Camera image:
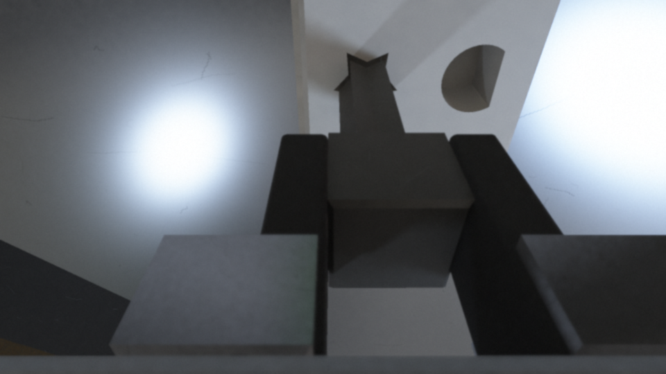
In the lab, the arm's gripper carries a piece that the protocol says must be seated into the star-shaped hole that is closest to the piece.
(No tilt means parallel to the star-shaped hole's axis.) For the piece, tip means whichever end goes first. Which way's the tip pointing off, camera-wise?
Toward the camera.
